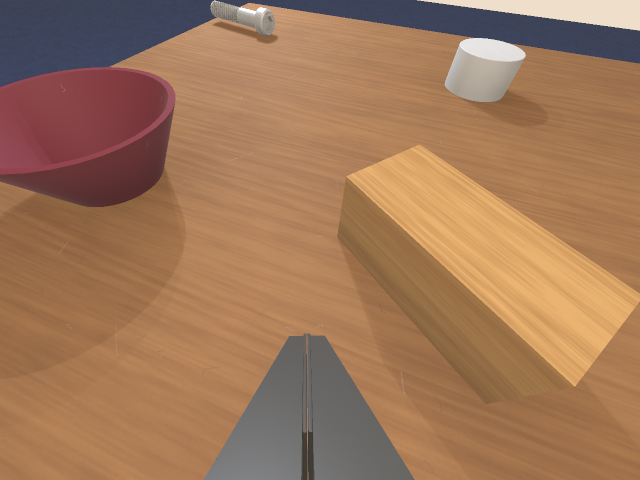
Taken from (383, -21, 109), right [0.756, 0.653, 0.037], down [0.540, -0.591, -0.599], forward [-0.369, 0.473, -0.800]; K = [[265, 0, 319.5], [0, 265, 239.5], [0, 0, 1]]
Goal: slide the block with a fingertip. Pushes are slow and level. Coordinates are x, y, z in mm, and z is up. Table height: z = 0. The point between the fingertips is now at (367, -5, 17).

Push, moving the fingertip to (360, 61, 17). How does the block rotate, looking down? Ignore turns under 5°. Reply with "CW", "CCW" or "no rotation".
CW
